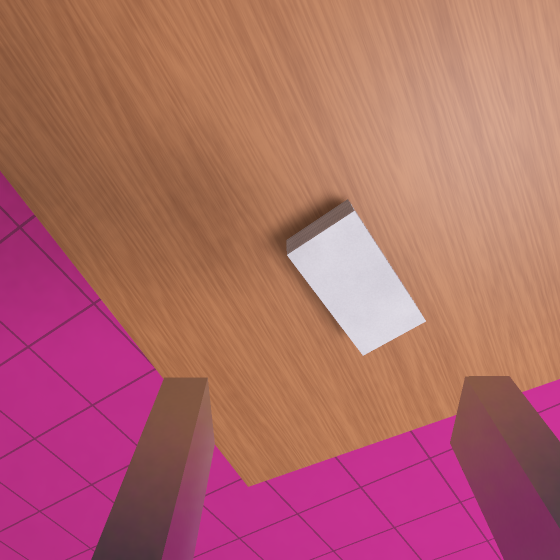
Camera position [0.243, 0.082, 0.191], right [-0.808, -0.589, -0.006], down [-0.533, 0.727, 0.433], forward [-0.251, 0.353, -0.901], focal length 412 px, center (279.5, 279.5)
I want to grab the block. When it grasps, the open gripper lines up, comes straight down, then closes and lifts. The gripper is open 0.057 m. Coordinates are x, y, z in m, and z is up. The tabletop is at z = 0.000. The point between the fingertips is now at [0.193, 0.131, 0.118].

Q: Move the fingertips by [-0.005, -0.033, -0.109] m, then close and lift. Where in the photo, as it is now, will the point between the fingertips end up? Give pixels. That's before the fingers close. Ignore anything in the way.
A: [361, 193]

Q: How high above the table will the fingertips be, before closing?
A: 0.008 m

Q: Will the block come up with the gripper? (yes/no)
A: no

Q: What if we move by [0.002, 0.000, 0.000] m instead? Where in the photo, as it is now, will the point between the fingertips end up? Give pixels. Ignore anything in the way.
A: [328, 408]

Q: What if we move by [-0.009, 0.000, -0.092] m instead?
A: [325, 269]

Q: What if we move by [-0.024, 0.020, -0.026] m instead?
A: [341, 424]

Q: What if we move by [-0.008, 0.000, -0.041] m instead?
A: [337, 330]

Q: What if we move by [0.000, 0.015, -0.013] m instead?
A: [293, 410]

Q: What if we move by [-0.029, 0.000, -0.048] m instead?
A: [383, 351]
